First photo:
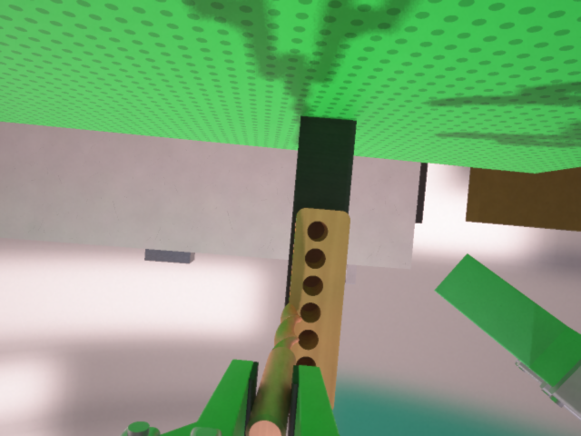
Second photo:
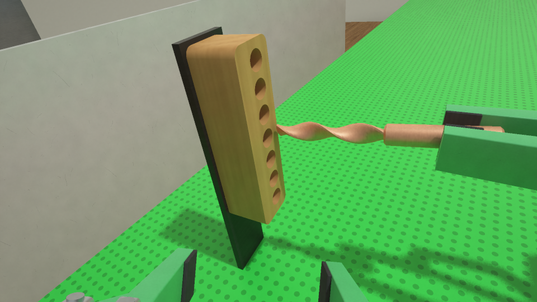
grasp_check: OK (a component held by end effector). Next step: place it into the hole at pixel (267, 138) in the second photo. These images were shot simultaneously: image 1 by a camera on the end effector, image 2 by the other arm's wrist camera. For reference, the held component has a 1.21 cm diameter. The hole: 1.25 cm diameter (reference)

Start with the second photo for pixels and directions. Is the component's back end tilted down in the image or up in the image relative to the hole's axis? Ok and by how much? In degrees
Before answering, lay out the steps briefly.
Leading end at [279, 130]
50 mm back along its center line: [358, 133]
If it were straight, that would be at [357, 141]
The difference has a component of 8.1 px up in the image
At about 1.75 px/mm, that's 8.1 / 1.75 = 4.6 mm
Its back end leans asin(4.6 / 50) = 5° that way, so its leading end points down in the image
=> 5 degrees up

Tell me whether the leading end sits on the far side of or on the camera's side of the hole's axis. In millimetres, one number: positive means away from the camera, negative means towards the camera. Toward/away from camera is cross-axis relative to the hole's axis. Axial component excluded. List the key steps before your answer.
The second photo: leading end at [279, 130], hole at [267, 138]
The first photo: leading end at [292, 312], hole at [310, 312]
Let g be the gap along the axis, d the offset away from the second photo's camera, and s the offset downward in the second photo
s ≈ -6.1 mm
In the second photo it looks 6.7 mm out along the axis: 0.89 g + 0.46 d + 0.01 s = 6.7
In the first photo it looks -1.8 mm out along the axis: 0.25 g - 0.72 d - 0.65 s = -1.8
Solving: g = 2.9 mm, d = 9.0 mm
=> +9.0

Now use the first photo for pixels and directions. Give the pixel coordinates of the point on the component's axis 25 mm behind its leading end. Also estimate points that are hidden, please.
[289, 327]

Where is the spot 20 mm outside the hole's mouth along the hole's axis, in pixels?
[312, 321]

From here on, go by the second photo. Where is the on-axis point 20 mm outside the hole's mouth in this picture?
[297, 142]

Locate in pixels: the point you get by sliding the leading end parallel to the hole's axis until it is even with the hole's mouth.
[275, 129]

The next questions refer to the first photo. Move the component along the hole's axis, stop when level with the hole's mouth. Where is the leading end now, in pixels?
[292, 311]
